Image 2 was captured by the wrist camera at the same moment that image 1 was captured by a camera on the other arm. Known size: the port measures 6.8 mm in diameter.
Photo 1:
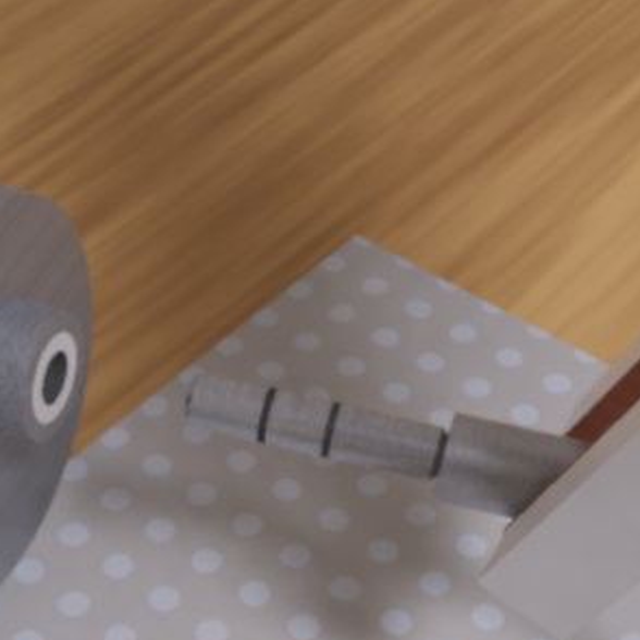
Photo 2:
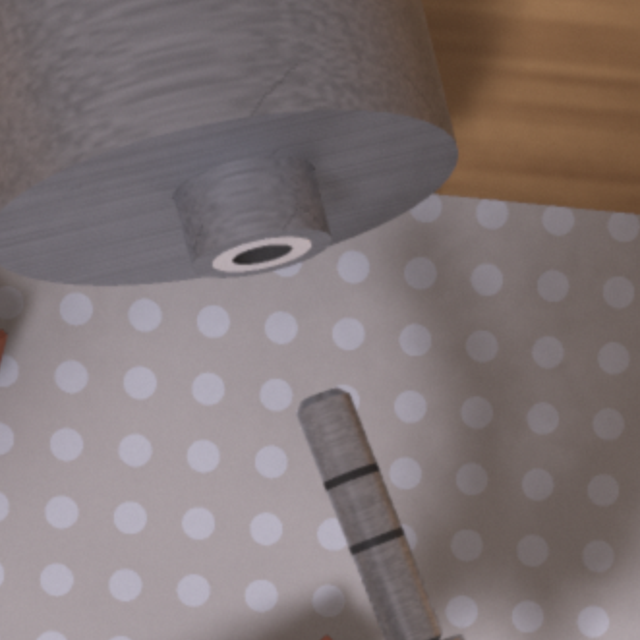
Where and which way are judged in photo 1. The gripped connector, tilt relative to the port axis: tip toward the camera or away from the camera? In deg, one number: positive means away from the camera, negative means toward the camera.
-7

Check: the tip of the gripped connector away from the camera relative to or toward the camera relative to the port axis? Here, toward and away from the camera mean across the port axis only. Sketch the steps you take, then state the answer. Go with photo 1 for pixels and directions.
Photo 1: tip at (189, 397), port at (54, 378)
Photo 2: tip at (319, 395), port at (262, 254)
Let g be the gap along the axis, d the offset away from photo 1's camera, and s the offset downward in photo 1
s ≈ -2.3 mm
In photo 1 it looks 15.5 mm out along the axis: 0.92 g + 0.4 d = 15.5
In photo 2 it looks 2.3 mm across the axis (right is positive): 0.71 d - 0.71 s = 2.3
Solving: g = 16.4 mm, d = 0.9 mm
Answer: Away

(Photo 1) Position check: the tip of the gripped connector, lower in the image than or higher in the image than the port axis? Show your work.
Tip at (189, 397), port at (54, 378)
Gap along the axis ≈ 16.5 mm
Pushed straight in, it lands at (62, 360)
Its miss has a component of 19.6 px up in the image
Scale that way ≈ 8.54 px/mm
Offset = 19.6 / 8.54 = 2.3 mm
Answer: Higher

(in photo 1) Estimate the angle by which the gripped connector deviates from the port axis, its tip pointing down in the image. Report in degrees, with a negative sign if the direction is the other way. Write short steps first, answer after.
Tip at (189, 397)
30 mm back along its center line: (443, 456)
If it were straight, that would be at (437, 469)
The difference has a component of 14.8 px up in the image
At about 9.11 px/mm, that's 14.8 / 9.11 = 1.6 mm
Its tail end leans asin(1.6 / 30) = 3° that way, so its tip points down in the image
Answer: 3

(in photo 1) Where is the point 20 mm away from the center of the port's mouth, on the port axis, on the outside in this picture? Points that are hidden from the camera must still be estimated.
(209, 423)

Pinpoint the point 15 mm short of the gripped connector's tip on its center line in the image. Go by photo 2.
(370, 524)

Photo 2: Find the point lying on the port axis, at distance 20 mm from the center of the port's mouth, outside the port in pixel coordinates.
(307, 433)

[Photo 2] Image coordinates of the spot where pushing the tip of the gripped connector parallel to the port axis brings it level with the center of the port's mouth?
(282, 247)

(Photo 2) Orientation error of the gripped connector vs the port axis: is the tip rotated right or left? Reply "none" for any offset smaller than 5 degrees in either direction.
Left

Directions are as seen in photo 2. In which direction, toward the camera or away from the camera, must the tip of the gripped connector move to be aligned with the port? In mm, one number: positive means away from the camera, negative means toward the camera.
0.9

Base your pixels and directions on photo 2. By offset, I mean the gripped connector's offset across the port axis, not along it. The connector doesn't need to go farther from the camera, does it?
Yes, it does.
